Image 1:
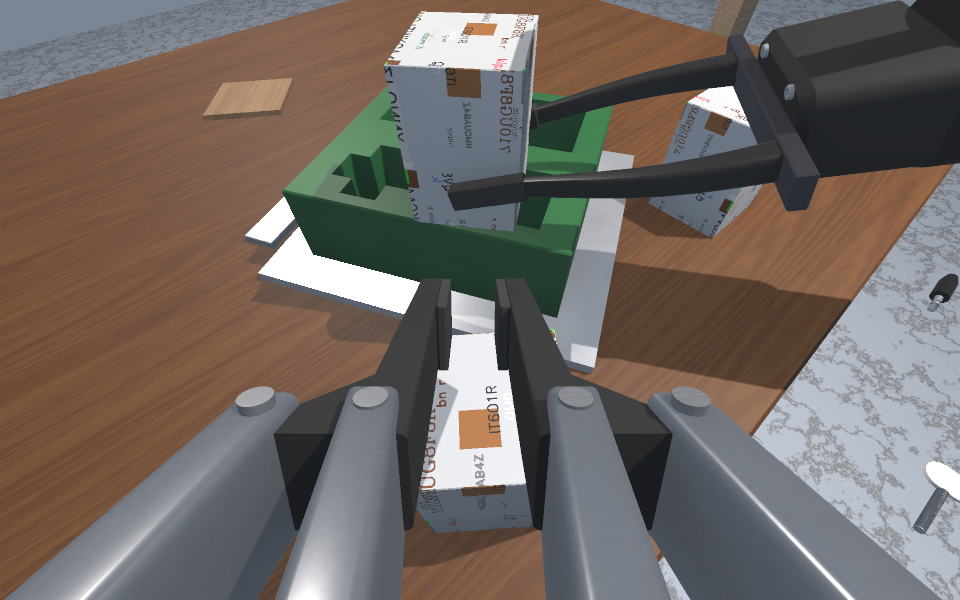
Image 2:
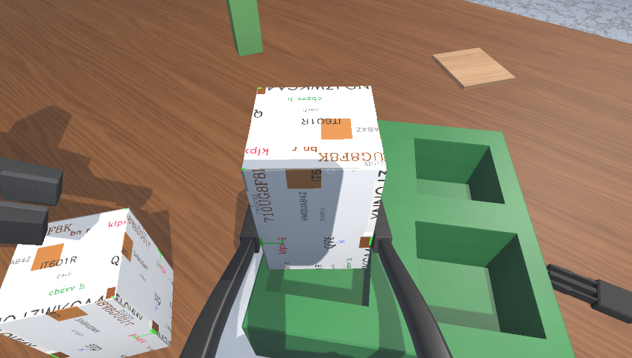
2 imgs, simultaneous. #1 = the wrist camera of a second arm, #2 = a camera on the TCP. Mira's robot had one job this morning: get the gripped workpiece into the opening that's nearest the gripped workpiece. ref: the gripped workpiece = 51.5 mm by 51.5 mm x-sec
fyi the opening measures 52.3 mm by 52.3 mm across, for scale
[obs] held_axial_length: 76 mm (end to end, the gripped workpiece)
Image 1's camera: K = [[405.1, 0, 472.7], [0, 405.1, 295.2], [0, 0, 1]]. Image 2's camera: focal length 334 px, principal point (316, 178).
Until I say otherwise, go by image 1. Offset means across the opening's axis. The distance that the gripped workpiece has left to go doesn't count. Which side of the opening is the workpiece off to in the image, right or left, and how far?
Left, 15 mm
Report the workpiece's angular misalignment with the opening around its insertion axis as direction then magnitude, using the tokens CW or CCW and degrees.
CCW 9
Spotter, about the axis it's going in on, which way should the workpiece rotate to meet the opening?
Clockwise
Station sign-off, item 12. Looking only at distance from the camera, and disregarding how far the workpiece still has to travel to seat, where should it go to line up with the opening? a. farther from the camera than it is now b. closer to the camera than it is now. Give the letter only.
a
